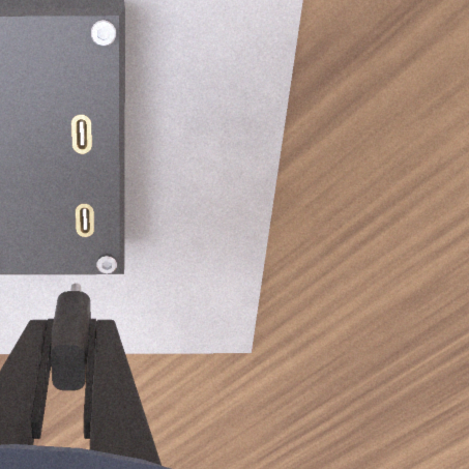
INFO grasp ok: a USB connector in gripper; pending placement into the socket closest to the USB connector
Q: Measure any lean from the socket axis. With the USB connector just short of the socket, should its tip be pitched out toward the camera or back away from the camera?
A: Out toward the camera
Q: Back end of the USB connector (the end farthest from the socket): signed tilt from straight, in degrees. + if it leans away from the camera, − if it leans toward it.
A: -4°
